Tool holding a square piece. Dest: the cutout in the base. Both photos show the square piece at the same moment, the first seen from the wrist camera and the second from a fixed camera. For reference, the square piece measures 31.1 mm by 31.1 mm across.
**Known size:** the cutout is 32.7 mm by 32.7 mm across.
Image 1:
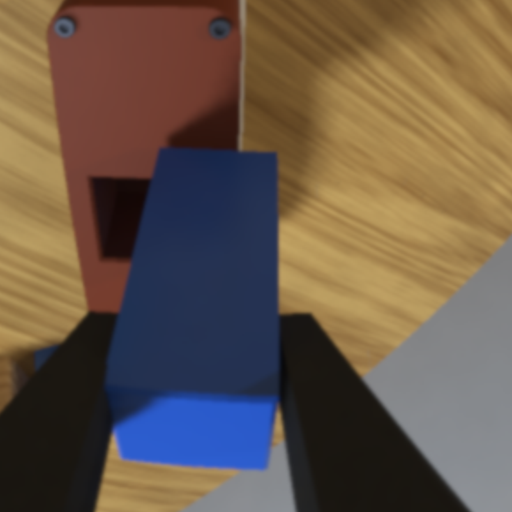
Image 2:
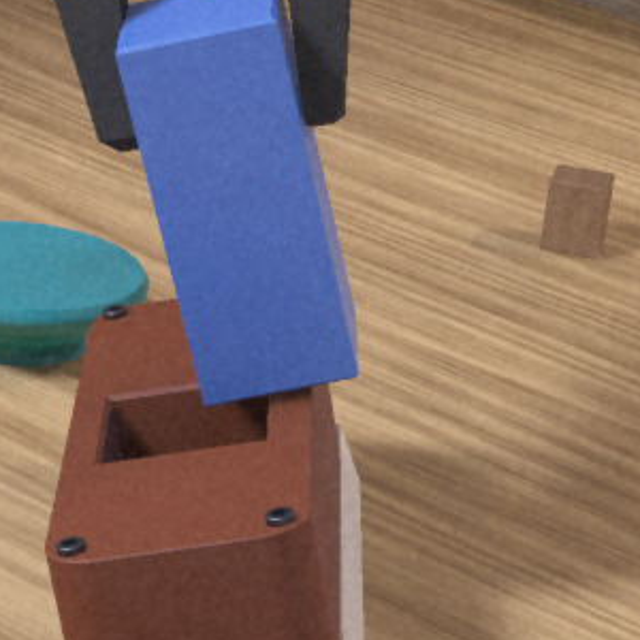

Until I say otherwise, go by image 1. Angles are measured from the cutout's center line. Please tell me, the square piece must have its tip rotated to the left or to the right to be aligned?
To the left.
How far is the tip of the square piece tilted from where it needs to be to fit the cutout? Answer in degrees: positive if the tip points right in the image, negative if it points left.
+3°
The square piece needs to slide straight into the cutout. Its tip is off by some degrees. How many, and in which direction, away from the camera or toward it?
2 degrees, toward the camera.
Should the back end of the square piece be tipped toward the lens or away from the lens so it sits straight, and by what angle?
Toward the lens, 2°
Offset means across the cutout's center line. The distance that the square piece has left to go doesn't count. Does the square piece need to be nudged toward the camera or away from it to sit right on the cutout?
Away from it
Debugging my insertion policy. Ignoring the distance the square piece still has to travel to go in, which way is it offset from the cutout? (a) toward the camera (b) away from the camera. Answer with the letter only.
a
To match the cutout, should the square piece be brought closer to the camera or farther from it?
Farther
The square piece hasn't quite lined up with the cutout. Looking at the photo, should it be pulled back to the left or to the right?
It should be pulled back to the left.
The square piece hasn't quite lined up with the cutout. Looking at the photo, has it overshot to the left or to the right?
It has overshot to the right.
